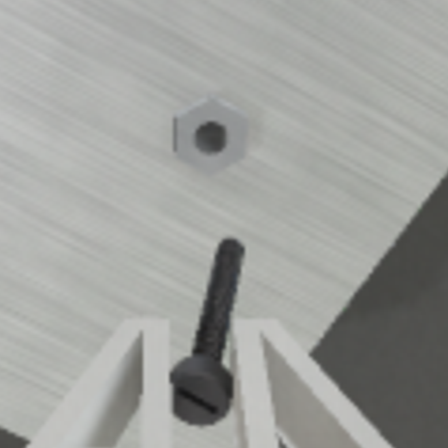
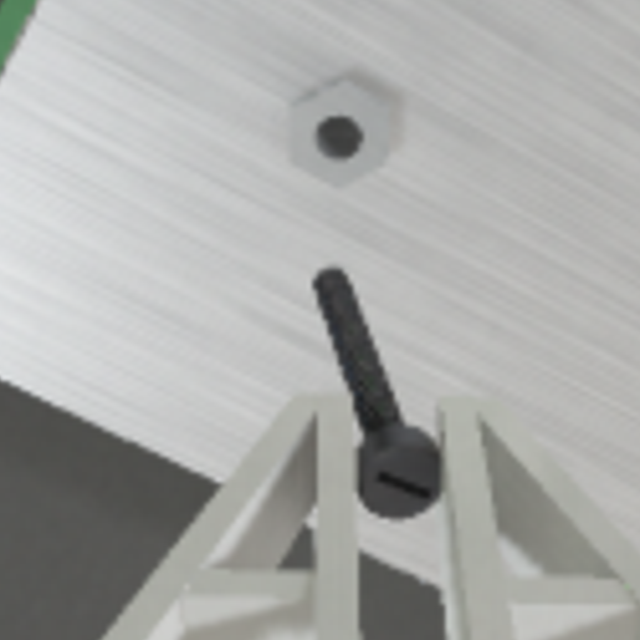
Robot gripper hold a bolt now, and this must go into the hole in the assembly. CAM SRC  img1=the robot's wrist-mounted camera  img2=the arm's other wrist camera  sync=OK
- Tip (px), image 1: [230, 248]
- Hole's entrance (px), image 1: [210, 138]
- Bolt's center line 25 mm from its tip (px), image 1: [200, 385]
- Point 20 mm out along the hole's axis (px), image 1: [219, 207]
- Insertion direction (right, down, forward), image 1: [0.01, -0.47, 0.88]
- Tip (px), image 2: [330, 282]
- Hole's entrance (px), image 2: [338, 138]
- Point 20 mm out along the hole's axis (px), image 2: [339, 228]
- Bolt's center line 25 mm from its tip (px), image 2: [396, 464]
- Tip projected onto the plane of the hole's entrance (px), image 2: [331, 137]
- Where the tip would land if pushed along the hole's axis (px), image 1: [216, 138]
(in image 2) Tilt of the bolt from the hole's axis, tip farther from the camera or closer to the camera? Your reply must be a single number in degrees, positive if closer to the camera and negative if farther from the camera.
0.4
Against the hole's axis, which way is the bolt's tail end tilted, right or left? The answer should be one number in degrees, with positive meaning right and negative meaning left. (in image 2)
9.5
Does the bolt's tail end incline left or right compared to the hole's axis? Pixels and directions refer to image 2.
Right
